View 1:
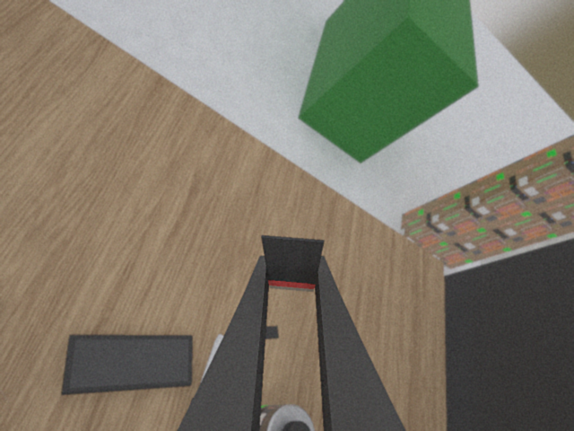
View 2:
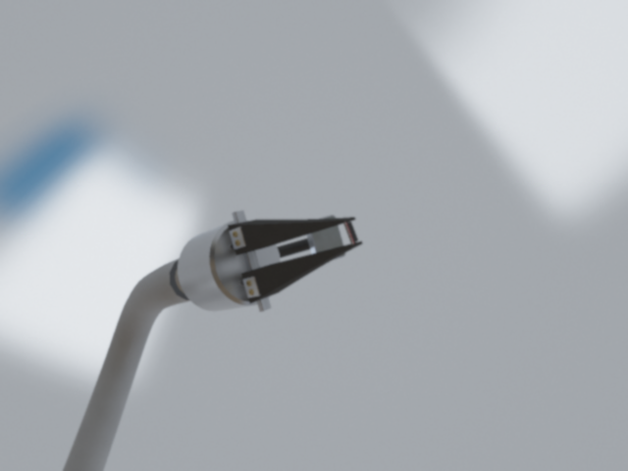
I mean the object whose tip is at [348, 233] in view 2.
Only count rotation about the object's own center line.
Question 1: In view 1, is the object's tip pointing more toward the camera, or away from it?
away
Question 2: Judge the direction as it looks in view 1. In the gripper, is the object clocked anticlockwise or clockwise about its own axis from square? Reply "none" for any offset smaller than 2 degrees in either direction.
clockwise
